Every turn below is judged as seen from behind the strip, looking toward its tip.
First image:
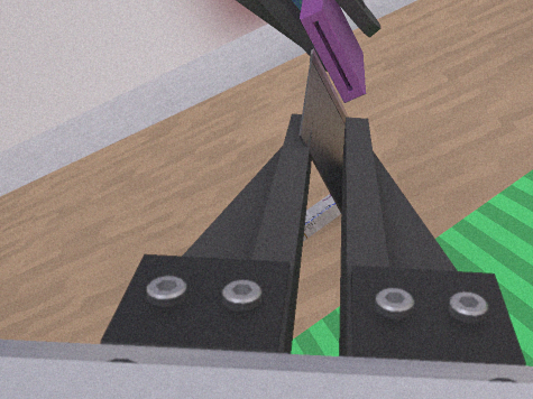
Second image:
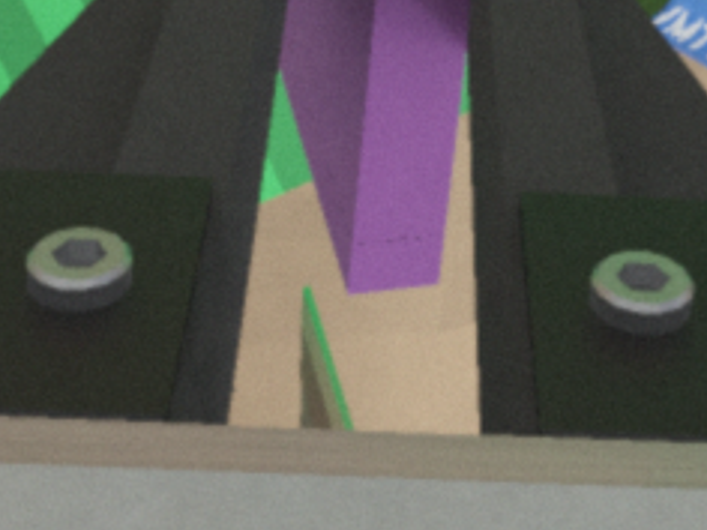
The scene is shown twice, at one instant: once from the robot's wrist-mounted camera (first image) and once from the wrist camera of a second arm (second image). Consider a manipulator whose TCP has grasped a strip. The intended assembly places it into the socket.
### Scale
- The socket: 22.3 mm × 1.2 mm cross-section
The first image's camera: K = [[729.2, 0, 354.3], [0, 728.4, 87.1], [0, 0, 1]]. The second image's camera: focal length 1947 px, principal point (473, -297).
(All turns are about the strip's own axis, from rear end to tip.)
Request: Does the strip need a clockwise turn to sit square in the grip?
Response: yes
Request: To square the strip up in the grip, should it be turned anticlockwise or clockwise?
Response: clockwise
